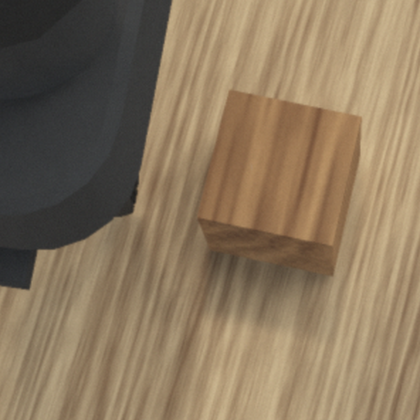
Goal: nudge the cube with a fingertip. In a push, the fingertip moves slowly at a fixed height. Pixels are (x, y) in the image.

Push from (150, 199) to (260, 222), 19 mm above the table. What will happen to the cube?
It slides, and turns counterclockwise by about 20° (seen from above).
